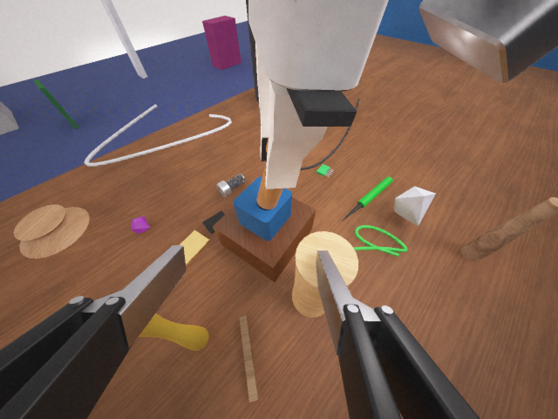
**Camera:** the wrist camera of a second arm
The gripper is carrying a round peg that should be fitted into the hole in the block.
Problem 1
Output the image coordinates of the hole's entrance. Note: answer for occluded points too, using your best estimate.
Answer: x=267, y=201
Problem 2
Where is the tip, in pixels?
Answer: x=267, y=200
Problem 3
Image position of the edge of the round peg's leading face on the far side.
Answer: x=266, y=192
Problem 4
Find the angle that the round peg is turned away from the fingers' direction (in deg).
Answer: 9°
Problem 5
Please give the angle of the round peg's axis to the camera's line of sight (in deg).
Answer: 38°
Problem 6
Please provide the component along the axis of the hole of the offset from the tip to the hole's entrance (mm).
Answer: 4.5 mm
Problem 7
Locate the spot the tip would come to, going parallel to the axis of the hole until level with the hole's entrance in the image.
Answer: x=267, y=203
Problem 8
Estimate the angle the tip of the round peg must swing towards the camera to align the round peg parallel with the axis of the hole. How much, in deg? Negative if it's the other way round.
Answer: 4
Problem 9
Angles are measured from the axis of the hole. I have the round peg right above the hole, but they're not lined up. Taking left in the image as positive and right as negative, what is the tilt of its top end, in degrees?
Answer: -15°
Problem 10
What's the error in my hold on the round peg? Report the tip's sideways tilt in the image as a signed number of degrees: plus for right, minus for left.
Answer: -15°
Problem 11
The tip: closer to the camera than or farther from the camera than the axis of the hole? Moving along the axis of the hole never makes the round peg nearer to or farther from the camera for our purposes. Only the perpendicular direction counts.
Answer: closer
